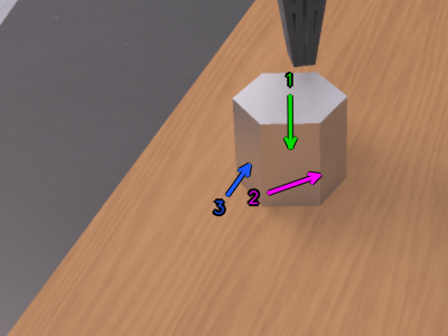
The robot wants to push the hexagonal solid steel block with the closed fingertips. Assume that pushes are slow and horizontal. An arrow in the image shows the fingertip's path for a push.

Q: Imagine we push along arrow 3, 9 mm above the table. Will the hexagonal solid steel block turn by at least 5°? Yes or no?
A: Yes

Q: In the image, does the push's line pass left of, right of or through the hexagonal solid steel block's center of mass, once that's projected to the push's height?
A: Left of it

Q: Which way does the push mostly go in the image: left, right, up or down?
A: up

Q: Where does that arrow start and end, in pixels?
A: From (227, 194) to (248, 165)
